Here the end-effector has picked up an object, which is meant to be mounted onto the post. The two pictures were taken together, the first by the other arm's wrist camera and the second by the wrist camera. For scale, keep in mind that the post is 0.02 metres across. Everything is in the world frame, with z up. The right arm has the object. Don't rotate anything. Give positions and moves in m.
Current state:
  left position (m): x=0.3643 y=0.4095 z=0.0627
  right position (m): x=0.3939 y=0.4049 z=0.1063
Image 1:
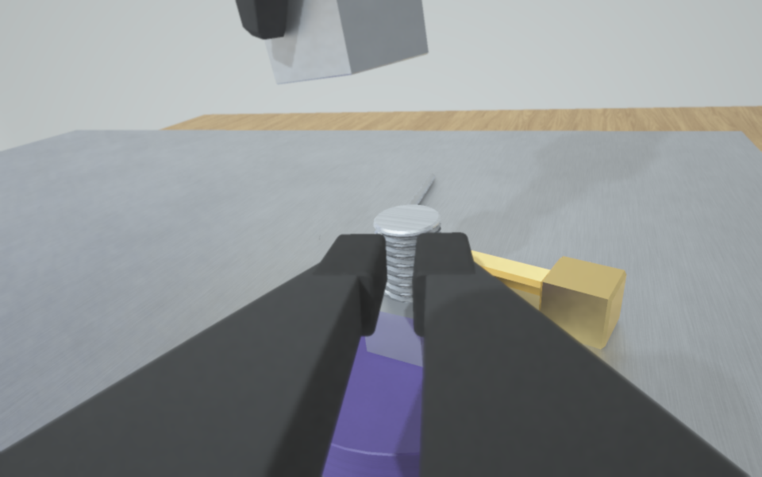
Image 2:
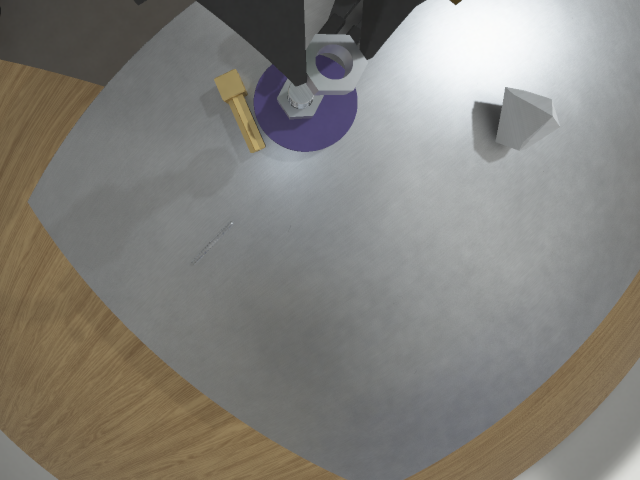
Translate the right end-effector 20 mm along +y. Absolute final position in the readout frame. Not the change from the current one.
x=0.3939 y=0.4249 z=0.1063
